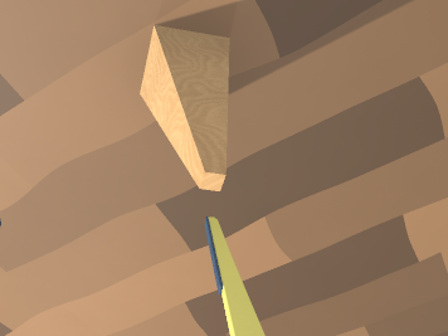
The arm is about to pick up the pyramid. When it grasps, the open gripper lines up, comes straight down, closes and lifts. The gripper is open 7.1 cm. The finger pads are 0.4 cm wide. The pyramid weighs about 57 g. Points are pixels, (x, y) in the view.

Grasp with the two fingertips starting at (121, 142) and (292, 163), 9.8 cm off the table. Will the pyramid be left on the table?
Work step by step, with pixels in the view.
Way in: clear.
The fingers overlap it by 1.3 cm from their tips.
Width at the pads: 1.2 cm
Once gripped, the pads press on it about 10° from head-on.
Weight: about 57 g
Center of mass: (189, 91), 0.5 cm horizontally from the middle of where it's gripped
The pads can hold that.
Answer: No.
